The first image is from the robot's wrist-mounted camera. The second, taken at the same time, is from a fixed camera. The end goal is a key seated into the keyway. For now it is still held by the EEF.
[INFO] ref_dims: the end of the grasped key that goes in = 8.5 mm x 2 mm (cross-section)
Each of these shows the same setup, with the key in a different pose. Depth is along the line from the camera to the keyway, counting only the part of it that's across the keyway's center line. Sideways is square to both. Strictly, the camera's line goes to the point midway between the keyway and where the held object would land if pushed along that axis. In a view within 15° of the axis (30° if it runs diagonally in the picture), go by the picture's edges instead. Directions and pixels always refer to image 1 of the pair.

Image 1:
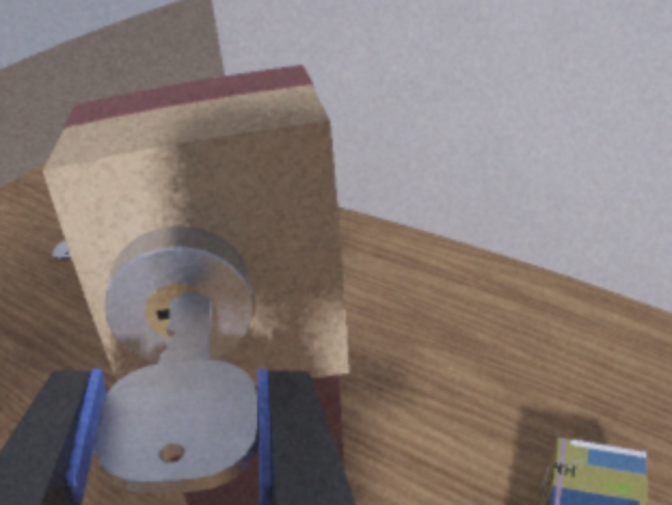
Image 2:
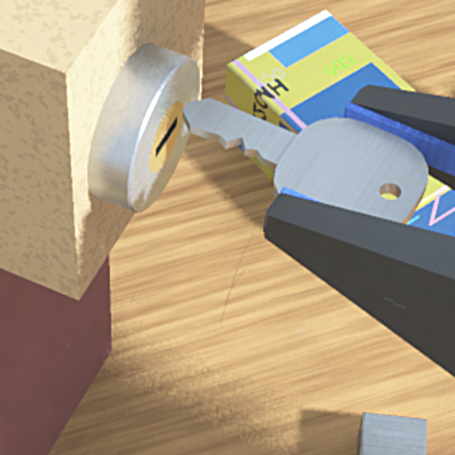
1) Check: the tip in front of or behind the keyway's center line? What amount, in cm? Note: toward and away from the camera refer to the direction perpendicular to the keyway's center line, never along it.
In front, 0.6 cm
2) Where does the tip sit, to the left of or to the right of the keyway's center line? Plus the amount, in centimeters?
Right, 0.2 cm
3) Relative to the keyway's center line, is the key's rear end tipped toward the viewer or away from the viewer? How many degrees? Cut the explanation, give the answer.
0°
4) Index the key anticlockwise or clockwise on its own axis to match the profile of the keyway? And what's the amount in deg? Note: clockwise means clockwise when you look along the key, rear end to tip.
Anticlockwise, 2°
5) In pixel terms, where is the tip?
(190, 296)
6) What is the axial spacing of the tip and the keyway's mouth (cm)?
0.2 cm

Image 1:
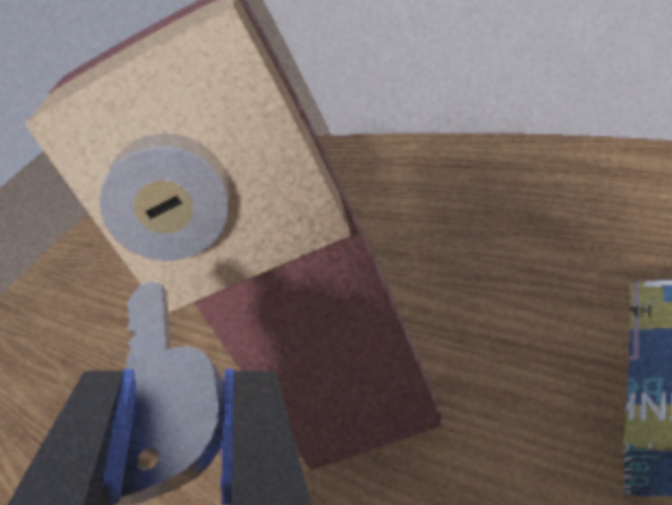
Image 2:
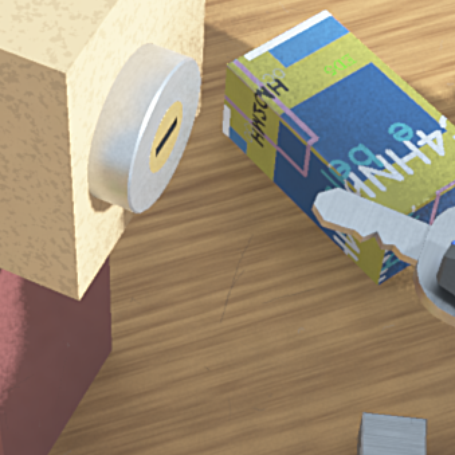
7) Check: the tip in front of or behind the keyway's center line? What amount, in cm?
Behind, 0.1 cm
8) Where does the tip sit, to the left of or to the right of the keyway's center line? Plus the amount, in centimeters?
0.0 cm
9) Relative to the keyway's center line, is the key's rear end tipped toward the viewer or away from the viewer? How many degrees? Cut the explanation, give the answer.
Away, 3°
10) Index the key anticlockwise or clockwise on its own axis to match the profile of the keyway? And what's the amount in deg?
Clockwise, 2°
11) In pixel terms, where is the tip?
(145, 287)
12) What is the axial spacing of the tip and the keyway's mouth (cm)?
3.2 cm

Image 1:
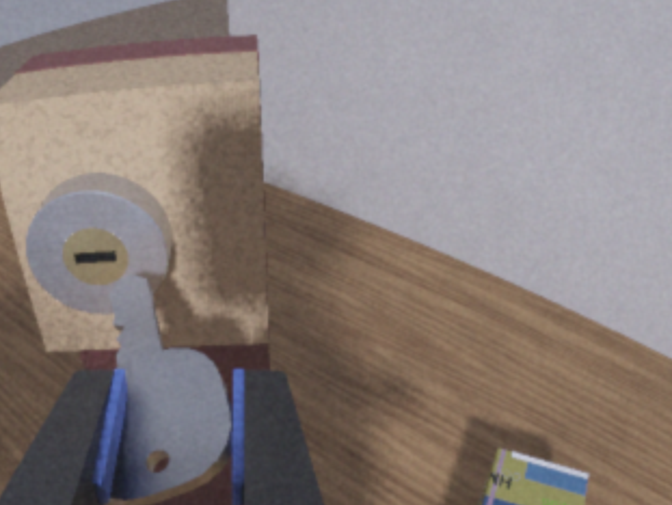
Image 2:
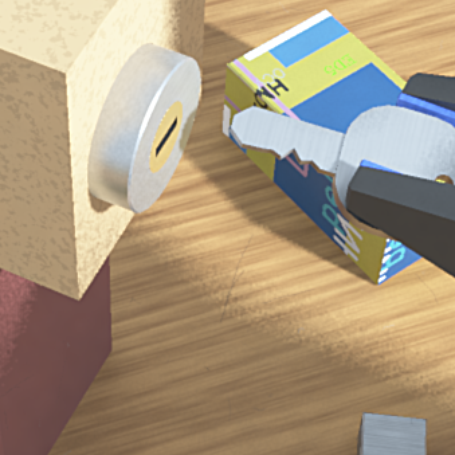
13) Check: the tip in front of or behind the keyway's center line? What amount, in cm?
In front, 0.4 cm
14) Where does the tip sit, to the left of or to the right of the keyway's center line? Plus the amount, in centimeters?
Right, 0.8 cm
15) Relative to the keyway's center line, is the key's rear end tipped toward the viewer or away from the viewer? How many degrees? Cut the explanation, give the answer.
Away, 4°
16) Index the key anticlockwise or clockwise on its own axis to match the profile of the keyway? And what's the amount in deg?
Clockwise, 15°
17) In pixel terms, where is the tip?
(127, 280)
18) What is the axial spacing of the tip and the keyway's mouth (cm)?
1.0 cm

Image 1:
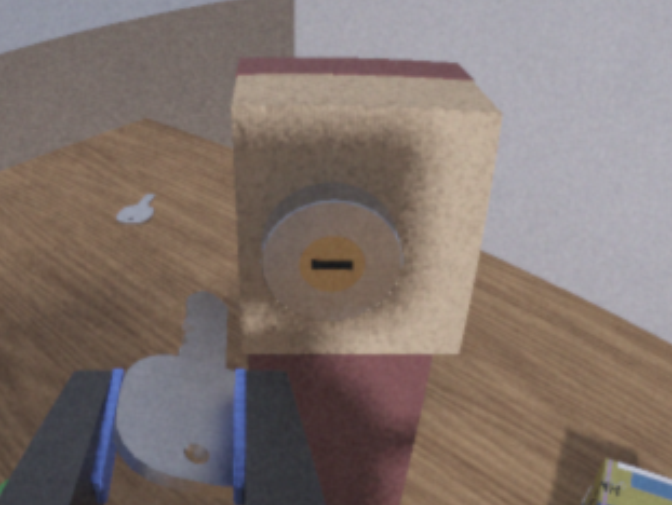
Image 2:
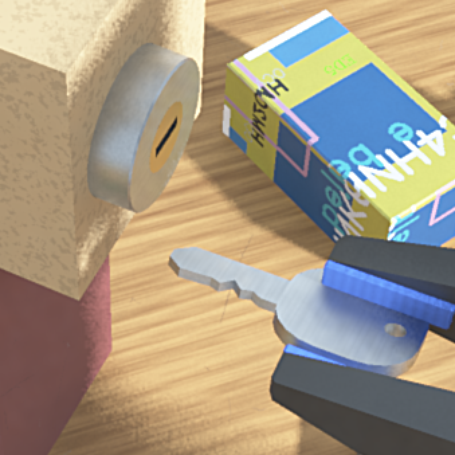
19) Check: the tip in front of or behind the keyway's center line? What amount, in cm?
In front, 0.1 cm
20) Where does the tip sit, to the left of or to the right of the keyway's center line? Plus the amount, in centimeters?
Left, 2.6 cm
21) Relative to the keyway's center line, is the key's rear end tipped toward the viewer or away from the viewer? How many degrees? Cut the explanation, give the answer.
Away, 1°
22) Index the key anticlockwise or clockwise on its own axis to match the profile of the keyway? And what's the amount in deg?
Anticlockwise, 21°
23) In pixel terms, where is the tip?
(206, 295)
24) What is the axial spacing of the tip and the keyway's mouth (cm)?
1.4 cm
